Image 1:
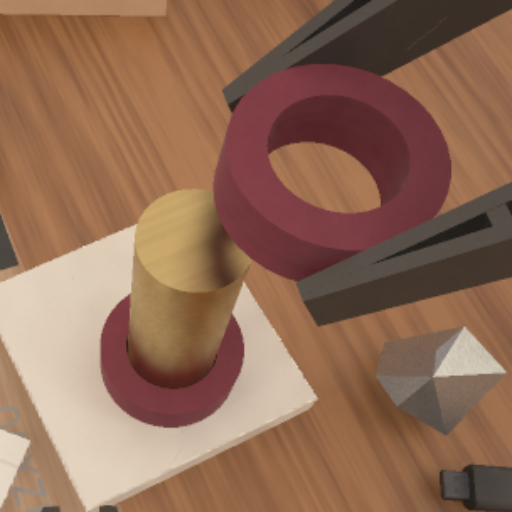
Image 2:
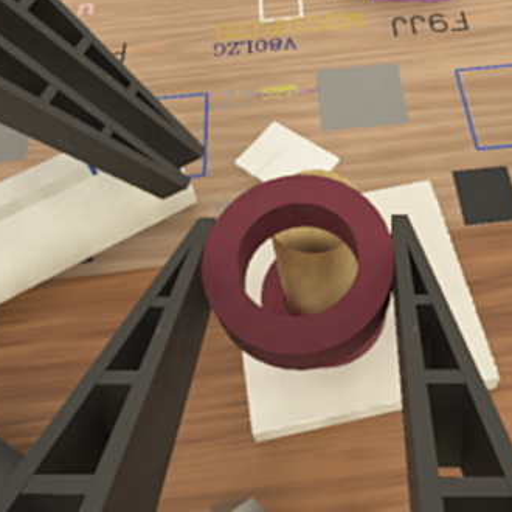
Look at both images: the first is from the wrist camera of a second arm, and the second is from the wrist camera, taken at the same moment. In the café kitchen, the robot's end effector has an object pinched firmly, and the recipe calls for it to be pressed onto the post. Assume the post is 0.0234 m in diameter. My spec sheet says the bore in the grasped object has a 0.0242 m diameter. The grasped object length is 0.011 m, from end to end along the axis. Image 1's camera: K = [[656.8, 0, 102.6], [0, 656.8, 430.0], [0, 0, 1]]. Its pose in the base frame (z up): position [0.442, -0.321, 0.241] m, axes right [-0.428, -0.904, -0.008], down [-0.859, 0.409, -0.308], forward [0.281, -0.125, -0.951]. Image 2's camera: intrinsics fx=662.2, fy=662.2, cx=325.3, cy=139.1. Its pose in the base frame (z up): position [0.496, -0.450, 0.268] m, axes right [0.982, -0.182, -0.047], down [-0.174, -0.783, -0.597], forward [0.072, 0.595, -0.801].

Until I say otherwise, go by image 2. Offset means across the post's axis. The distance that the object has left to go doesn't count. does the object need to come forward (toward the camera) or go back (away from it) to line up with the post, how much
back, 21 mm
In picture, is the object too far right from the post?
No
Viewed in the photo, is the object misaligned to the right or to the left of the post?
Left
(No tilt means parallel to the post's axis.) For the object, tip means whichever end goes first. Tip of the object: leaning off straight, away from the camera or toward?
Away
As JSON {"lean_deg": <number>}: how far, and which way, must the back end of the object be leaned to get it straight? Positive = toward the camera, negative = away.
{"lean_deg": -3}
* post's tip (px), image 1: (194, 239)
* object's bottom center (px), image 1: (315, 195)
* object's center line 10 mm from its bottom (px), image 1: (335, 157)
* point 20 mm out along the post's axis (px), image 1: (210, 168)
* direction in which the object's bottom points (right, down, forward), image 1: [-0.04, 0.31, 0.95]
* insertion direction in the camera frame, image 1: [0.01, 0.31, 0.95]
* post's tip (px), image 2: (314, 209)
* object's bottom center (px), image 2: (302, 278)
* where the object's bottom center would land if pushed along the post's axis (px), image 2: (305, 294)
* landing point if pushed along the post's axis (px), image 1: (303, 222)
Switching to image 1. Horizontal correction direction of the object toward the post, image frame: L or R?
L
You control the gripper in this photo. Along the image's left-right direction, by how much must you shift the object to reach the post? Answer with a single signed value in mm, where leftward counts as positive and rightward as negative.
+19 mm
